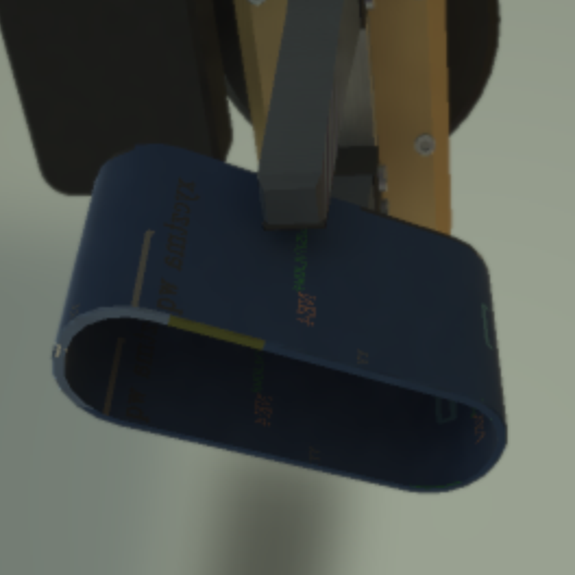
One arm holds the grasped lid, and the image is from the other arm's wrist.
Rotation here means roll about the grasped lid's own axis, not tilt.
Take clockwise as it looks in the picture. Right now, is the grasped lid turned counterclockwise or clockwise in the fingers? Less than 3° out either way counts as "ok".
Clockwise

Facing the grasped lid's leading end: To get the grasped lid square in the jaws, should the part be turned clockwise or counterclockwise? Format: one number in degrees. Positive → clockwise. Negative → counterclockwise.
-25
